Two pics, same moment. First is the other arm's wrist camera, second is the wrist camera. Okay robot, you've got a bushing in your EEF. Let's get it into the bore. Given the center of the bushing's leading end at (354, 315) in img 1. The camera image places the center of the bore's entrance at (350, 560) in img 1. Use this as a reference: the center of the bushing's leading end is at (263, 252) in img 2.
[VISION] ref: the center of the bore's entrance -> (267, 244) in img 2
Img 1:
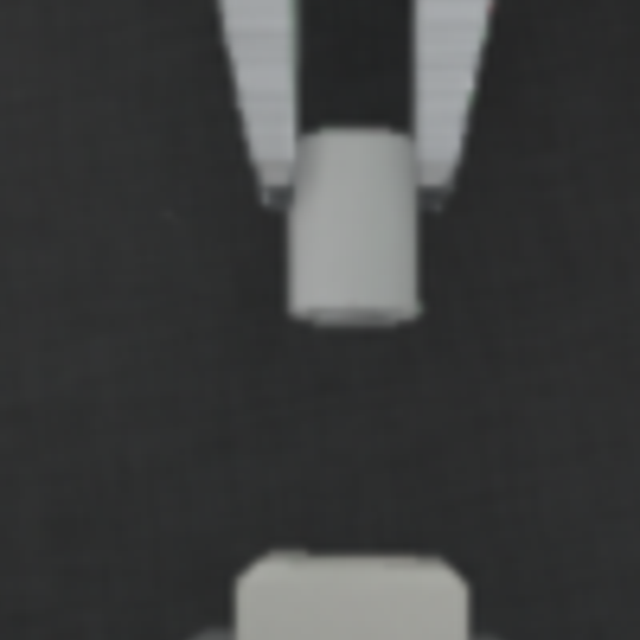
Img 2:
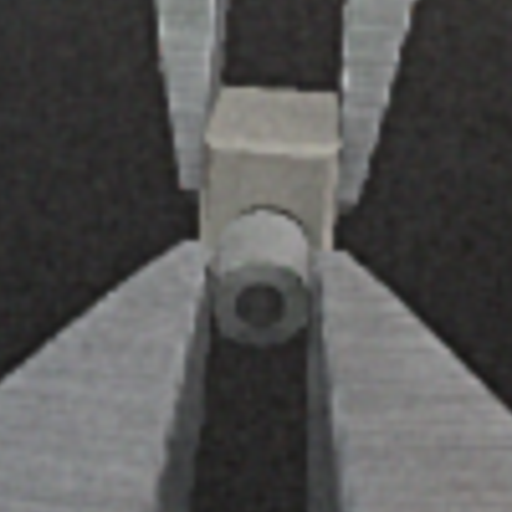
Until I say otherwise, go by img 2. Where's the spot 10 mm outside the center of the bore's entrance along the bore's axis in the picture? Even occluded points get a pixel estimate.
(263, 268)

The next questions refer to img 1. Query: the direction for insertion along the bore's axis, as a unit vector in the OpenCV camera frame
[-0.02, 0.97, -0.26]

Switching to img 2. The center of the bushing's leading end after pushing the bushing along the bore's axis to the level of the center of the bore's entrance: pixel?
(271, 198)

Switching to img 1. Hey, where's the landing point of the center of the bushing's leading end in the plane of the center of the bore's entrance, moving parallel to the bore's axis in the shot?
(347, 563)

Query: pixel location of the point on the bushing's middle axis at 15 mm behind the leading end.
(354, 157)

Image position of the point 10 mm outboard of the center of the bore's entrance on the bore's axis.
(353, 456)

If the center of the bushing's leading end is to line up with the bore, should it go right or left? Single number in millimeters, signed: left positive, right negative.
-0.3

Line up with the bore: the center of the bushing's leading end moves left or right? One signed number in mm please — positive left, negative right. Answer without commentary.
-0.3

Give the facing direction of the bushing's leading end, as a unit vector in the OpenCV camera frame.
[0.01, 0.96, -0.29]

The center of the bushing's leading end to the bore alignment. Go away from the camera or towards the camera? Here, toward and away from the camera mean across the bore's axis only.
away

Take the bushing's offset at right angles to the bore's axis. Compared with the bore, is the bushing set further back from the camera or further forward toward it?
Further forward

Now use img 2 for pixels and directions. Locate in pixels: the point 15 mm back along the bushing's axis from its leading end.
(260, 301)

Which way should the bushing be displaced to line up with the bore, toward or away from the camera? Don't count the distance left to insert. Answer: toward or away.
away
